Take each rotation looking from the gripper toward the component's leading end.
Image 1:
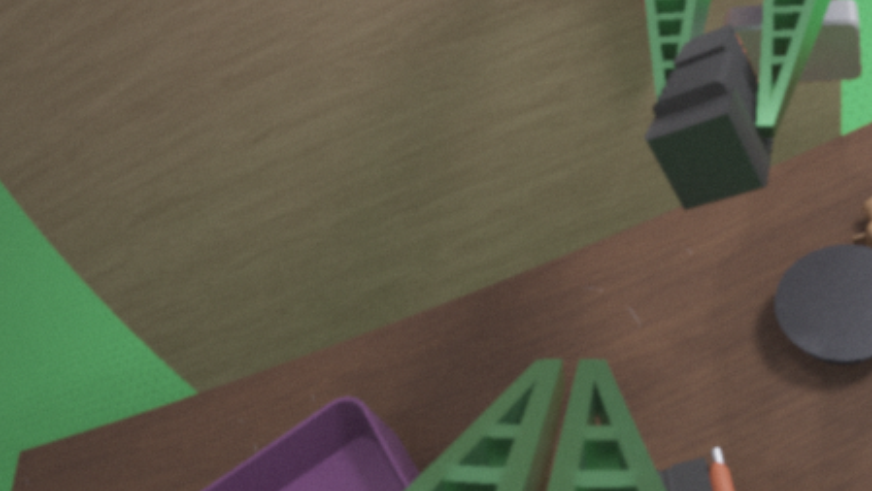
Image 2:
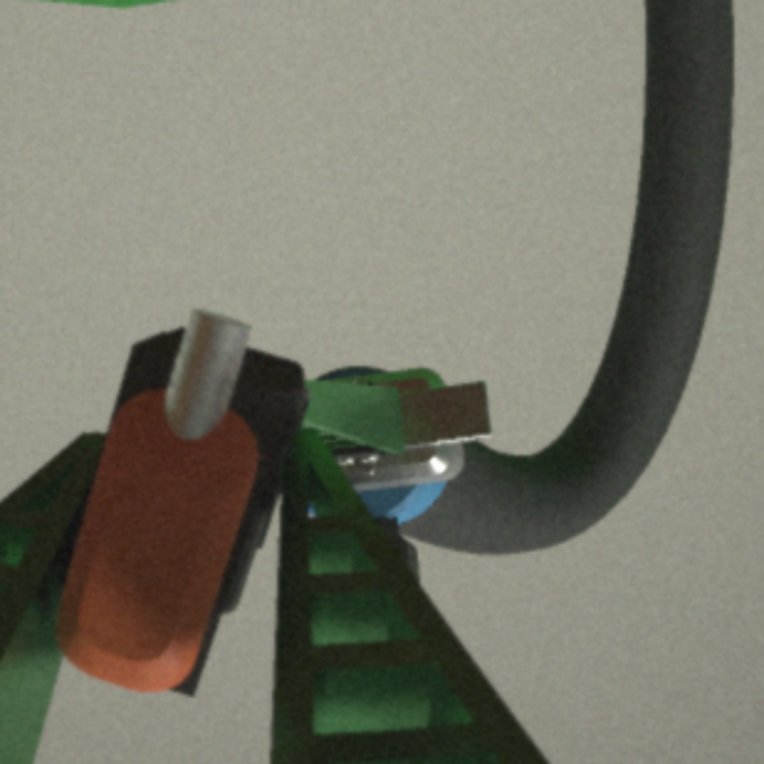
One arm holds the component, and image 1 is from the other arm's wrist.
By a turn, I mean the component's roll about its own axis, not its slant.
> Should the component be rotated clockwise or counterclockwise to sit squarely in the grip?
Counterclockwise
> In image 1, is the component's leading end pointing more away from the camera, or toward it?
Toward
